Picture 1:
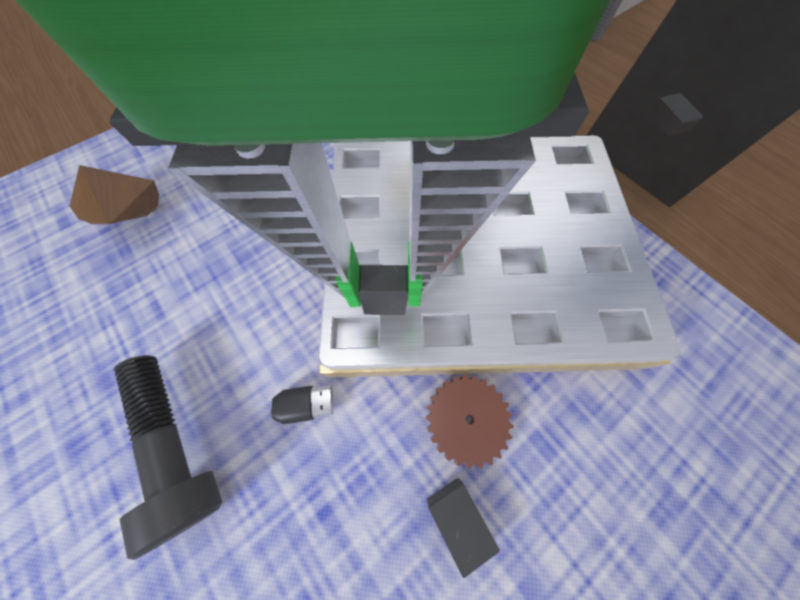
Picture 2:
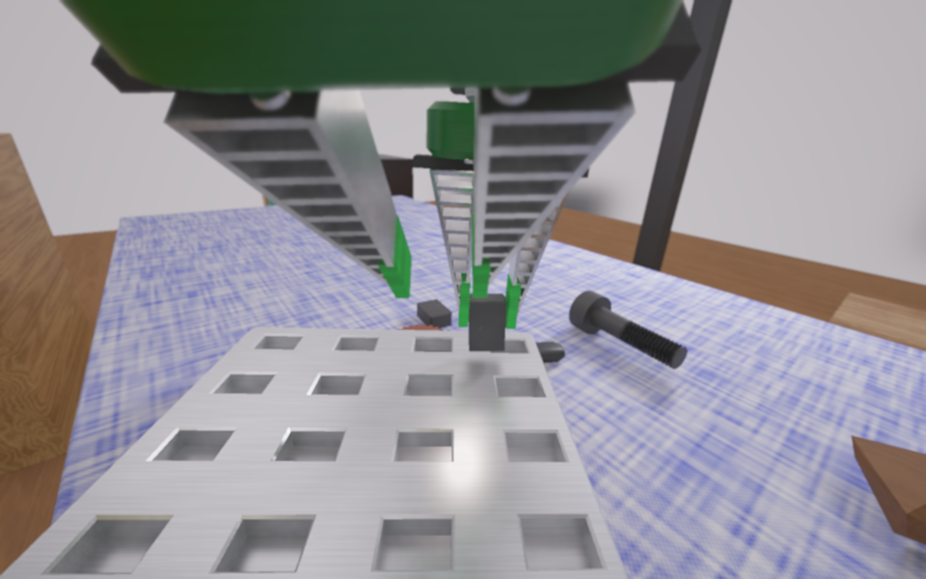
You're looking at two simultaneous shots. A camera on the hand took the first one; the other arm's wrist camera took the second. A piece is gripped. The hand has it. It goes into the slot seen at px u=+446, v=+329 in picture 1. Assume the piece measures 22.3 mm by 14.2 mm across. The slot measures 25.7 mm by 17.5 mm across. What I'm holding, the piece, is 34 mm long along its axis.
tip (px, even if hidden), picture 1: (384, 303)
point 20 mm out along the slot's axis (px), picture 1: (452, 319)
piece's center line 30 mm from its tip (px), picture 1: (383, 281)
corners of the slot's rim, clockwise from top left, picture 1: (423, 315), (467, 314), (470, 344), (424, 345)
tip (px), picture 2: (485, 346)
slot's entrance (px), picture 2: (433, 344)
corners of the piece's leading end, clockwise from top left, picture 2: (469, 341), (500, 341), (502, 351), (470, 351)
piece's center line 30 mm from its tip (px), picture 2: (486, 303)
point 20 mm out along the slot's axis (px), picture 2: (433, 318)
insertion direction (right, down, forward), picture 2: [-0.04, 0.92, 0.39]
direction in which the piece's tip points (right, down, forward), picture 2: [0.00, 0.93, 0.37]
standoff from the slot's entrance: 7.7 mm
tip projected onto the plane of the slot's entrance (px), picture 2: (485, 356)
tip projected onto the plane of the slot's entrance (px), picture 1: (385, 307)
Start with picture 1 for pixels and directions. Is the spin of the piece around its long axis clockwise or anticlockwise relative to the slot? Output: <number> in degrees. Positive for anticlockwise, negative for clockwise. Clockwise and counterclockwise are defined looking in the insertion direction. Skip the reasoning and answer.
-1
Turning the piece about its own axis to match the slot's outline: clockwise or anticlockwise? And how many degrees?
anticlockwise, 1°
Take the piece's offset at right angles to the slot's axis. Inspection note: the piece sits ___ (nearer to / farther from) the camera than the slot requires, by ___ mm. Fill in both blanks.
Farther from, 7.8 mm
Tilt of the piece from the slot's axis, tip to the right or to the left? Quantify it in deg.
left, 3°
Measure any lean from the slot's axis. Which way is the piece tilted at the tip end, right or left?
Left
